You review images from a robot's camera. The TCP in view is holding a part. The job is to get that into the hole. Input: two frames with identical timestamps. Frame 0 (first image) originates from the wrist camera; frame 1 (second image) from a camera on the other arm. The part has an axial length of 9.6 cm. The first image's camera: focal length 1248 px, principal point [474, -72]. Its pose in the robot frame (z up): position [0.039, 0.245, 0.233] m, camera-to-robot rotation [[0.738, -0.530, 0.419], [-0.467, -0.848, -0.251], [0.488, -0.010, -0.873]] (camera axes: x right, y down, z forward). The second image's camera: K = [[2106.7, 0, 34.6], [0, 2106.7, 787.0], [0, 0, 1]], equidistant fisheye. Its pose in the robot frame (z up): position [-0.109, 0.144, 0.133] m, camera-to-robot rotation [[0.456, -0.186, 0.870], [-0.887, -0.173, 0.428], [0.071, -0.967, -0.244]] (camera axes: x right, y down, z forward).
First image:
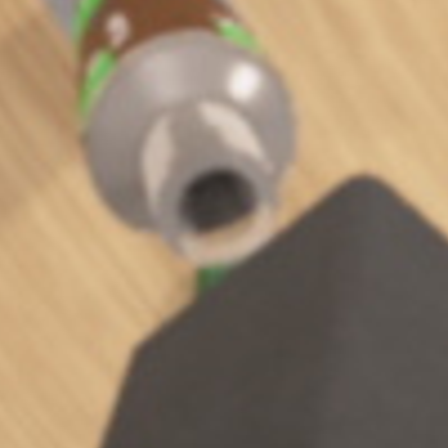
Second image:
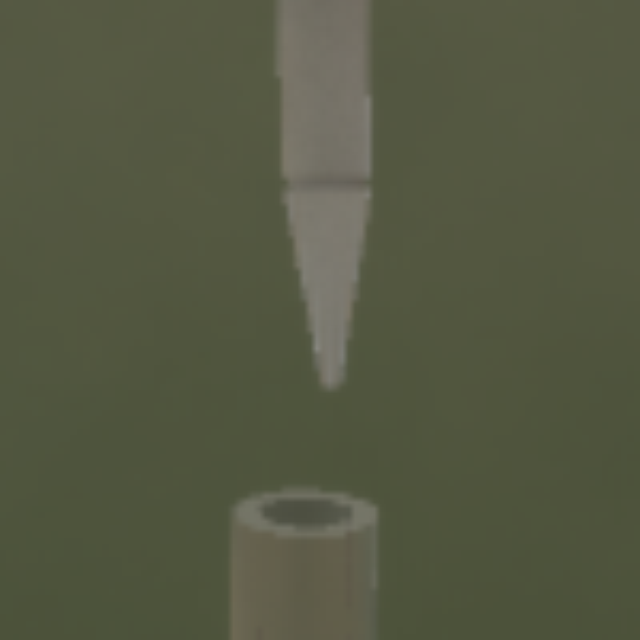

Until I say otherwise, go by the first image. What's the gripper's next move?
Swing the part's rear end 7° left and 6° away from the camera, pivoting on its tip. Move the part 2.0 mm left and 1.2 mm toward the camera. Then push it straight in.
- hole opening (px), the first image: [218, 206]
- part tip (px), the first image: [256, 246]
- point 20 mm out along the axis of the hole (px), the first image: [246, 283]
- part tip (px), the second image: [330, 386]
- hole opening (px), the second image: [305, 512]
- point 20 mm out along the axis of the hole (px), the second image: [307, 278]
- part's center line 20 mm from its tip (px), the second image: [326, 145]
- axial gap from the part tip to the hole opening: 10.6 mm
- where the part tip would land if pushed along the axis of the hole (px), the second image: [329, 508]
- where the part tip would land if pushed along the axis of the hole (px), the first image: [241, 209]
